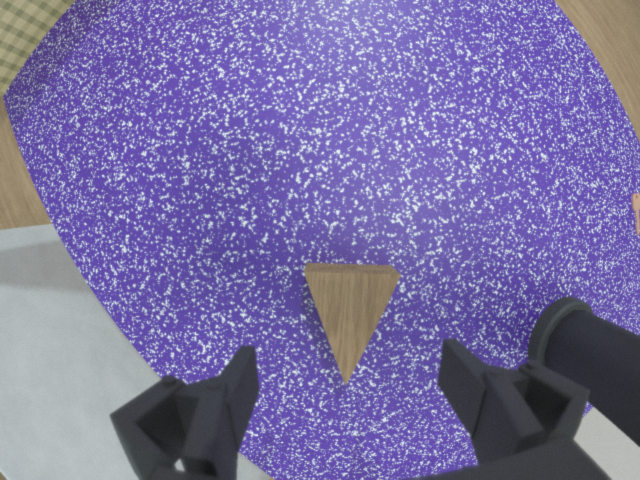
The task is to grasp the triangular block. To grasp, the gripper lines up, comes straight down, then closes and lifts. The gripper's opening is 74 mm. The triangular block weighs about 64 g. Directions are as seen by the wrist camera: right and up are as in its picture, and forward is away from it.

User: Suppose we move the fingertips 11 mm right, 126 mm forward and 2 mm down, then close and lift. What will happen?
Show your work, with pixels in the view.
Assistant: Open fingertips: (302, 307) and (394, 304)
Their height above the table: 9 mm
Way in: clear.
The fingers overlap it by 25 mm from their tips.
Width at the pads: 51 mm
Once gripped, the pads press on it about 20° from head-on.
Weight: about 64 g
Center of mass: (348, 307), 2 mm horizontally from the middle of where it's gripped
The pads can hold that.
Answer: It's held firmly, and lifts cleanly.

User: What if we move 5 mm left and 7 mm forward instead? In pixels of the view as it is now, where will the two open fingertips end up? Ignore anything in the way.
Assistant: (250, 362) and (424, 357)

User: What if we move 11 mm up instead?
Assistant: (256, 345) and (442, 338)
